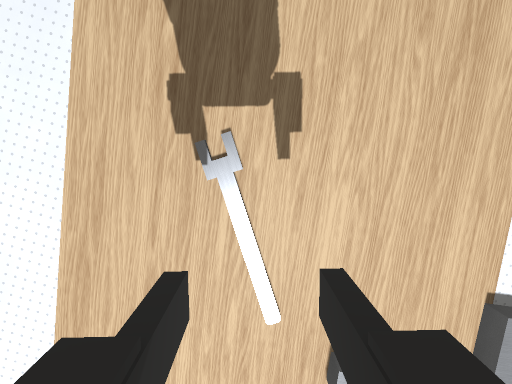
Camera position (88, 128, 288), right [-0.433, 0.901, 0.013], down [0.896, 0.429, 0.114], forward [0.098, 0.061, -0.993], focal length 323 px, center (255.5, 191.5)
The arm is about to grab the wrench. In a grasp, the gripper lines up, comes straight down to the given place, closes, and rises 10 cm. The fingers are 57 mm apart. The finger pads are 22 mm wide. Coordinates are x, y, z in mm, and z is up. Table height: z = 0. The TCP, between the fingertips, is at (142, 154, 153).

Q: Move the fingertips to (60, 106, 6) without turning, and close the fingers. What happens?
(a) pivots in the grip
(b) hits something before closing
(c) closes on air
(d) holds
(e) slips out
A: c

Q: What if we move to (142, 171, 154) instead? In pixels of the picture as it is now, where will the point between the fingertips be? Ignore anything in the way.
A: (287, 309)

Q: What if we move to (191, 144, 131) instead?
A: (193, 350)

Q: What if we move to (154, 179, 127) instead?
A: (285, 312)

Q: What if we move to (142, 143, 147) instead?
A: (231, 278)

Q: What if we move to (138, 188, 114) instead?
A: (310, 283)

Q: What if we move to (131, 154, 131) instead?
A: (263, 256)

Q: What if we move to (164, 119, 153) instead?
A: (158, 305)

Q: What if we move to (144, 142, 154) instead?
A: (225, 286)
